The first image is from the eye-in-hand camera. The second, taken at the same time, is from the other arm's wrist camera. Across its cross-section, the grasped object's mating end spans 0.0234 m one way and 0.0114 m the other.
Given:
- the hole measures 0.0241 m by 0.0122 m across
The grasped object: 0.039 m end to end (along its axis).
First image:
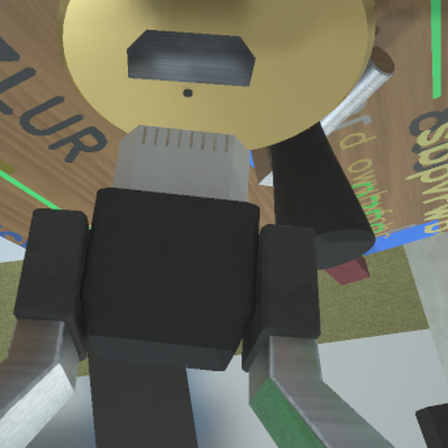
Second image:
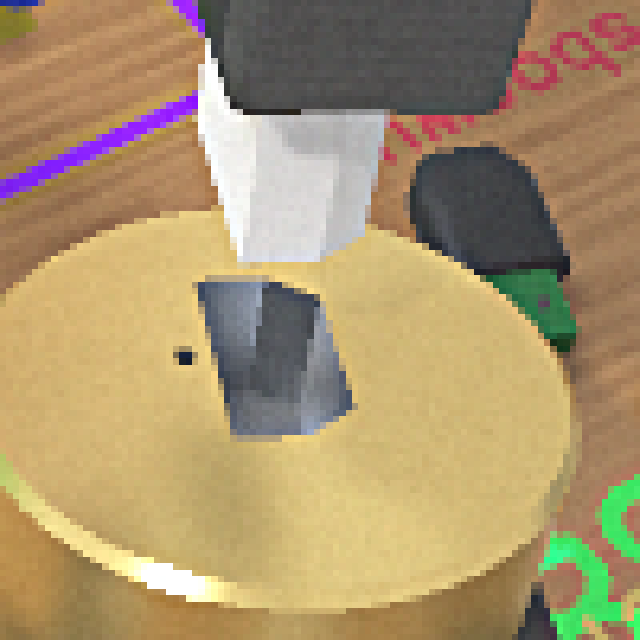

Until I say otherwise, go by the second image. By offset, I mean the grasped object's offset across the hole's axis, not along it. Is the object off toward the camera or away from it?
toward
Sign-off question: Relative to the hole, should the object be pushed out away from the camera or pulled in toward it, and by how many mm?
Out away from the camera, 0.7 mm
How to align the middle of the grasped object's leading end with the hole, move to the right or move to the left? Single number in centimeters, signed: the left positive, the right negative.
-0.23
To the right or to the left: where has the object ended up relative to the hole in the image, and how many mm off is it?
To the left, 2.3 mm
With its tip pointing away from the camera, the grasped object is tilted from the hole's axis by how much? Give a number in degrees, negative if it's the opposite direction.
-2
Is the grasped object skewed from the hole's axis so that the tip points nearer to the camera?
yes
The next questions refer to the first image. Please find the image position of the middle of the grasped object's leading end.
[184, 149]
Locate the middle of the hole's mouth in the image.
[190, 59]
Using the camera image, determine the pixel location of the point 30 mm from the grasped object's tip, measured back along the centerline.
[167, 303]
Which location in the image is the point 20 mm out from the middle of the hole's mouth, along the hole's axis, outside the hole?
[185, 147]
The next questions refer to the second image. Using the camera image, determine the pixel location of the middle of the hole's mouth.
[275, 353]
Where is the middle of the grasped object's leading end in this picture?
[280, 189]
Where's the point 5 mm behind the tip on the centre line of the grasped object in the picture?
[288, 138]
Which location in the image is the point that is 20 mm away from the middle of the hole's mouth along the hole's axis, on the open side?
[308, 174]
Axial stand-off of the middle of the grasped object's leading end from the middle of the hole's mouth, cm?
1.86 cm
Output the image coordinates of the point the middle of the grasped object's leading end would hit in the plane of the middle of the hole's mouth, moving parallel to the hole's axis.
[251, 354]
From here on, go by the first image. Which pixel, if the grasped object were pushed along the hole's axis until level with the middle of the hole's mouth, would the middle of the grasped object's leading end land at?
[190, 68]
